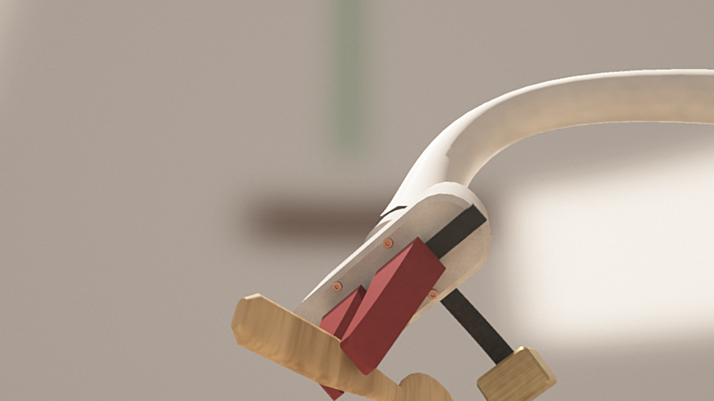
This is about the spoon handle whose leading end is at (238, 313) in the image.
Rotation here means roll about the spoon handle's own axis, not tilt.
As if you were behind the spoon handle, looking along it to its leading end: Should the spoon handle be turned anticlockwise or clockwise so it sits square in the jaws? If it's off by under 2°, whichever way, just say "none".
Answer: clockwise
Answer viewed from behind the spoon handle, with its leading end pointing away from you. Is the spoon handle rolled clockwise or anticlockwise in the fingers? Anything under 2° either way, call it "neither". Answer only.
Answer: anticlockwise
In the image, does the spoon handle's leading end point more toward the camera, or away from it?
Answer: toward
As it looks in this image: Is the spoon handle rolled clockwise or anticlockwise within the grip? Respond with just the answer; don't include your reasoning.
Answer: clockwise
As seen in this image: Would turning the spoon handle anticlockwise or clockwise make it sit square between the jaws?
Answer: anticlockwise
